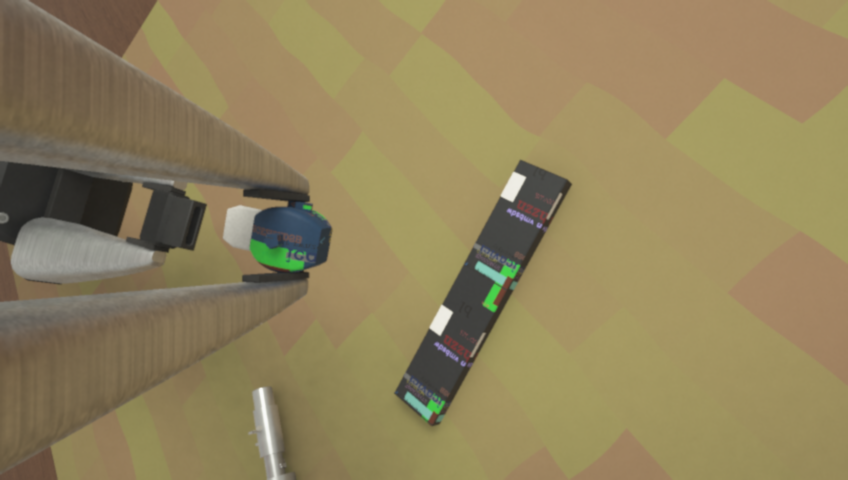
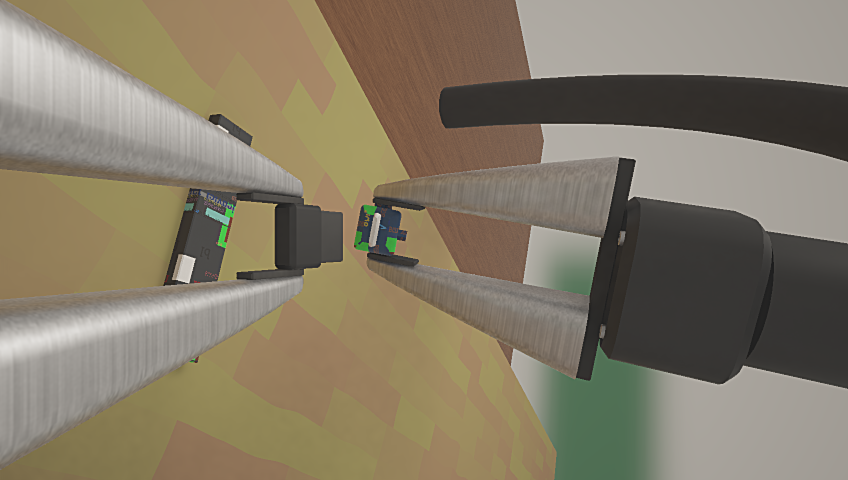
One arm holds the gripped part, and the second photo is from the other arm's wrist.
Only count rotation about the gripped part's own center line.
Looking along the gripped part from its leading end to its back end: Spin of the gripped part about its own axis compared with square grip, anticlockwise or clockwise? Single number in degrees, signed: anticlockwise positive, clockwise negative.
-4
